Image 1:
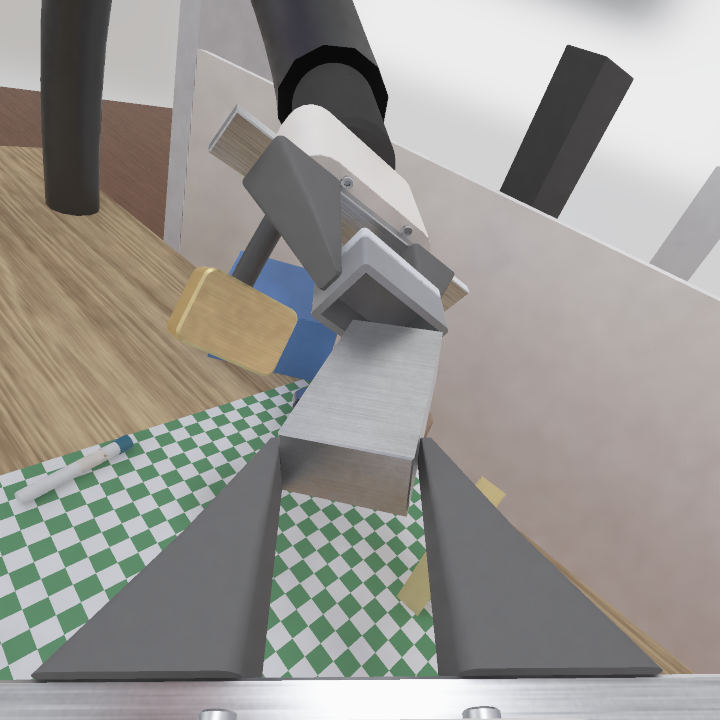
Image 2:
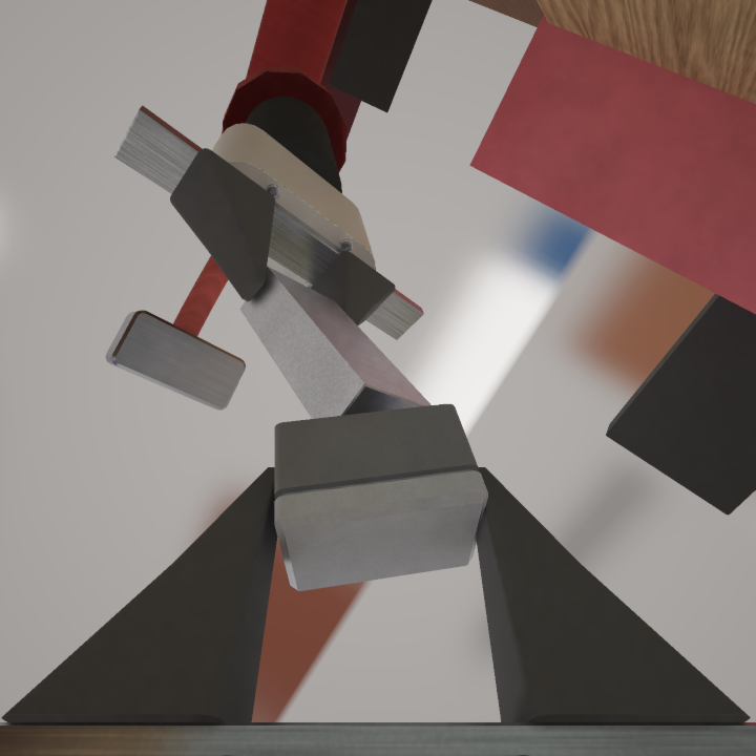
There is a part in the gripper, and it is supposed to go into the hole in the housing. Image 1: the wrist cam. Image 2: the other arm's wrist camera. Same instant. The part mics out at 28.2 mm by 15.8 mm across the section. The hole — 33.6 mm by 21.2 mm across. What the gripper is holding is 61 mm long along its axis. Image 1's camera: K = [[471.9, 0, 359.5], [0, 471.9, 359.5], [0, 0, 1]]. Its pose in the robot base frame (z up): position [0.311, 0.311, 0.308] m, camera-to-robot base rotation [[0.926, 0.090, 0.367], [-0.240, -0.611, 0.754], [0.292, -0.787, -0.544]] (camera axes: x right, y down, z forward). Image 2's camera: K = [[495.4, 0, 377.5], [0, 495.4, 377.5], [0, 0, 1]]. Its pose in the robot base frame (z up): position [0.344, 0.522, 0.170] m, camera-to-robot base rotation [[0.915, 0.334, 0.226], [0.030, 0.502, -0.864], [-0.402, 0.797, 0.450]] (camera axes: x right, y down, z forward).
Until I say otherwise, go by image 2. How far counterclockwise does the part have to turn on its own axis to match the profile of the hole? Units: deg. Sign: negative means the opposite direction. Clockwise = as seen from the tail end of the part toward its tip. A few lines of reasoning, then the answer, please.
Across its tip, its midline runs from (366, 448) to (404, 399)
Matched to the hole, that would run from (385, 446) to (385, 400)
So it's rolled about 42° counterclockwise
=> -42
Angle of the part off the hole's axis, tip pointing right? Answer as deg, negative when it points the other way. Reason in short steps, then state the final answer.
Tip at (385, 424)
50 mm back along its center line: (303, 321)
If it were straight, that would be at (358, 308)
The difference has a component of 56.9 px left
At about 3.21 px/mm, that's 56.9 / 3.21 = 17.7 mm
Its tail end leans asin(17.7 / 50) = 21° that way, so its tip points right
=> +21
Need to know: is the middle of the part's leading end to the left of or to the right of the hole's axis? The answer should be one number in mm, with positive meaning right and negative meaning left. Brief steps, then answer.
Tip at (385, 424), hole at (367, 453)
Gap along the axis ≈ 8.3 mm
Pushed straight in, it lands at (391, 451)
Its miss has a component of 23.9 px right
Scale that way ≈ 4.38 px/mm
Offset = 23.9 / 4.38 = 5.5 mm
=> +5.5
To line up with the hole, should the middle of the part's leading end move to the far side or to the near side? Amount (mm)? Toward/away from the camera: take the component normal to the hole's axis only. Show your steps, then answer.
Image 2: tip at (385, 424), hole at (367, 453)
Image 1: tip at (395, 347), hole at (381, 322)
Let g be the gap along the axis, d the offset away from image 2's camera, and s the offset to the right in image 2
s ≈ 5.5 mm
In image 2 it looks 5.9 mm out along the axis: 0.78 g - 0.63 d + 0.02 s = 5.9
In image 1 it looks 4.0 mm across the axis (right is positive): 0.82 d + 0.57 s = 4.0
Solving: g = 8.3 mm, d = 1.1 mm
=> near side, 1.1 mm
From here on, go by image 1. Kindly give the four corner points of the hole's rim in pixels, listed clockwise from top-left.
(320, 314), (365, 272), (439, 331), (393, 365)
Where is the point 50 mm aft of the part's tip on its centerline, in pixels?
(356, 443)
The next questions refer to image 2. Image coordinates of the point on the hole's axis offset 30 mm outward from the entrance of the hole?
(352, 367)
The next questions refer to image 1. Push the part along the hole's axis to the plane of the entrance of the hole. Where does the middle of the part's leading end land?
(393, 331)
